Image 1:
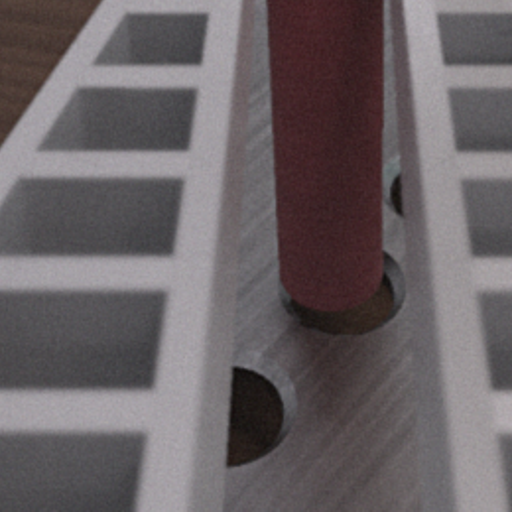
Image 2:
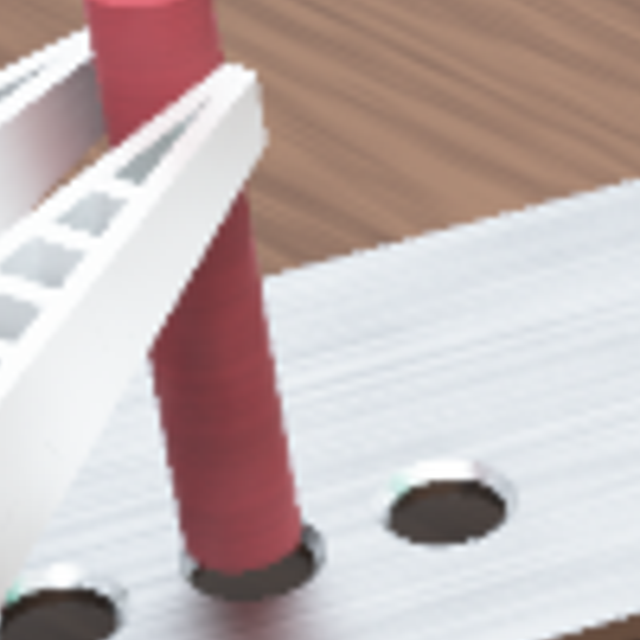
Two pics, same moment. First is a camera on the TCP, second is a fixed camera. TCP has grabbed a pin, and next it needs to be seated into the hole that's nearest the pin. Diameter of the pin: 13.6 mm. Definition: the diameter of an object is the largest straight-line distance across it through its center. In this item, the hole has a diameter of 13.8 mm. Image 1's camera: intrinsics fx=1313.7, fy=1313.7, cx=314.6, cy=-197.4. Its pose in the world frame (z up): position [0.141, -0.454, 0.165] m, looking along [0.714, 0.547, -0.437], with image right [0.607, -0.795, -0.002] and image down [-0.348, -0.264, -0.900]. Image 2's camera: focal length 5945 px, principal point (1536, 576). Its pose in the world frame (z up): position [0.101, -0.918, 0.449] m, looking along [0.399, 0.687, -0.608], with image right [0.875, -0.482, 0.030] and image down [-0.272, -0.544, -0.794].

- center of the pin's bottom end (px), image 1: (330, 269)
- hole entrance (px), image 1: (342, 285)
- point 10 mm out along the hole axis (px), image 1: (342, 227)
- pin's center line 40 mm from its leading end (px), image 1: (325, 21)
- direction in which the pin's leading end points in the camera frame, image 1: [0.02, 0.88, 0.47]
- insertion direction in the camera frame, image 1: [0.00, 0.90, 0.44]
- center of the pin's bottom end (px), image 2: (242, 534)
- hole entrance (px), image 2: (253, 556)
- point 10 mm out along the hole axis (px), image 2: (244, 486)
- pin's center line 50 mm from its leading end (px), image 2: (179, 175)
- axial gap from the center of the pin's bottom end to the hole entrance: 2.3 mm
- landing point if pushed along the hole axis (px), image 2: (244, 550)
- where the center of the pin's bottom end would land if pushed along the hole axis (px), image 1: (330, 282)

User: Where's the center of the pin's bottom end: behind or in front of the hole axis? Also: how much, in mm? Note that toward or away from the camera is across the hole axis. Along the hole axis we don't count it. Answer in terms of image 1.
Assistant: behind, 0.5 mm

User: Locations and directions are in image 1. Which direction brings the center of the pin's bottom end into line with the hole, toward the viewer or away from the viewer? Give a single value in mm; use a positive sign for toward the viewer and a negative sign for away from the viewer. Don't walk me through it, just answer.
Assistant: 0.5

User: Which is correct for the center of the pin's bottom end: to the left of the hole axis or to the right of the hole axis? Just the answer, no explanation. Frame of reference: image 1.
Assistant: left

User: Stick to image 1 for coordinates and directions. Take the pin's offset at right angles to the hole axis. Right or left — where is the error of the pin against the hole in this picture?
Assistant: Left

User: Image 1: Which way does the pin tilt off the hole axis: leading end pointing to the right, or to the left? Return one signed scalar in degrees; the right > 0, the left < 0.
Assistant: 1

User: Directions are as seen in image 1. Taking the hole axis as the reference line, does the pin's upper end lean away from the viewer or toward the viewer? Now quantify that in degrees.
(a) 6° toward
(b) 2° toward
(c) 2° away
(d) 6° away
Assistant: b

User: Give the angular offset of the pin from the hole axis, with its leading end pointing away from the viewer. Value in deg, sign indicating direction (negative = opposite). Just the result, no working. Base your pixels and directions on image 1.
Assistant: 2
